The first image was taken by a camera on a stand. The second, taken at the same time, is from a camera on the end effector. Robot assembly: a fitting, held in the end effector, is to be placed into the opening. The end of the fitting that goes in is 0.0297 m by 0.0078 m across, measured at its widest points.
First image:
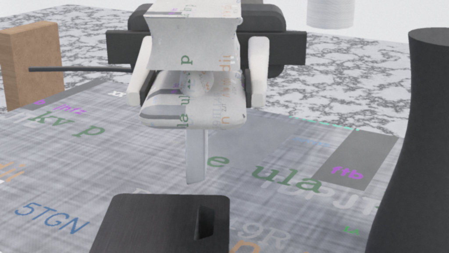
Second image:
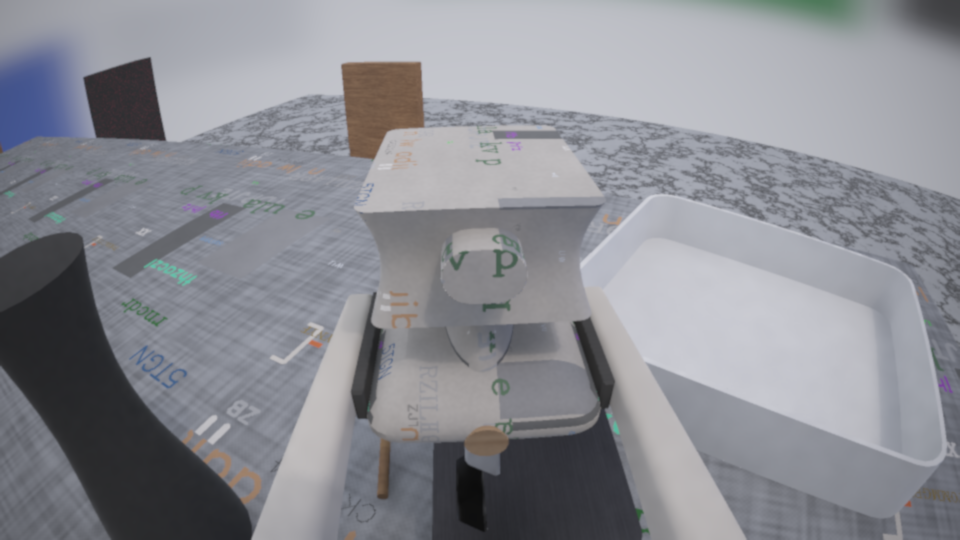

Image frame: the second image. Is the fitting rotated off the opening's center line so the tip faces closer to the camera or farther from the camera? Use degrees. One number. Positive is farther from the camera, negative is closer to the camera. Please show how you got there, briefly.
Tip at (479, 430)
50 mm back along its center line: (476, 260)
If it were straight, that would be at (476, 260)
The difference has a component of 0.0 px closer to the camera
At about 2.67 px/mm, that's 0.0 / 2.67 = 0.0 mm
Its rear end leans asin(0.0 / 50) = 0° that way
=> 0

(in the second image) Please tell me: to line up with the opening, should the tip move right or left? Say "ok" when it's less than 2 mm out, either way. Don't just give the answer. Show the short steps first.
Tip at (479, 430), opening at (470, 488)
Gap along the axis ≈ 26.6 mm
Pushed straight in, it lands at (480, 487)
Its miss has a component of 10.5 px right
Scale that way ≈ 3.43 px/mm
Offset = 10.5 / 3.43 = 3.1 mm
=> left
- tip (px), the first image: (197, 169)
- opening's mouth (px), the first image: (205, 221)
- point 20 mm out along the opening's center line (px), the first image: (204, 182)
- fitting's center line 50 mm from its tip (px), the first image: (196, 58)
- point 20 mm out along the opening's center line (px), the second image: (468, 448)
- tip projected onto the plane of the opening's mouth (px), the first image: (198, 222)
